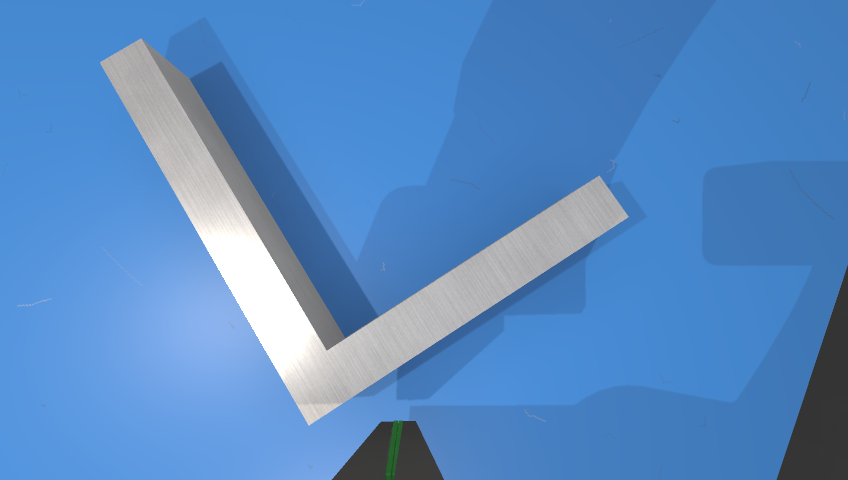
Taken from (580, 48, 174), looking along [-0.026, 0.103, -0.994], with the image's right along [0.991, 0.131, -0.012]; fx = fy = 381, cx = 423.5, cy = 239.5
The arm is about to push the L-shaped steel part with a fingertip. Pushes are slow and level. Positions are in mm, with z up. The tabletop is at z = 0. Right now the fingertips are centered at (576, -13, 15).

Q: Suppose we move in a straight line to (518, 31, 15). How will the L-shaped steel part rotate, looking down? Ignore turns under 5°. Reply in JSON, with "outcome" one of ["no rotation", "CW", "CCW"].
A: {"outcome": "CW"}

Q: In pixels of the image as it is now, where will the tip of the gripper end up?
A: (274, 301)
